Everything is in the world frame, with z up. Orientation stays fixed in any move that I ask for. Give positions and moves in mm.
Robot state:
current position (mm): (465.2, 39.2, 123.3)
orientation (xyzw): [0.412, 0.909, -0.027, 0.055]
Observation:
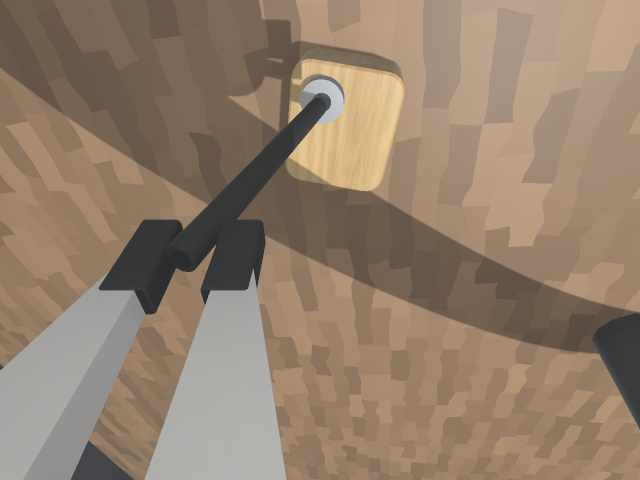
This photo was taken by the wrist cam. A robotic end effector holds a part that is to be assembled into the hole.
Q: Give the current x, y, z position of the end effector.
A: (465.2, 39.2, 123.3)
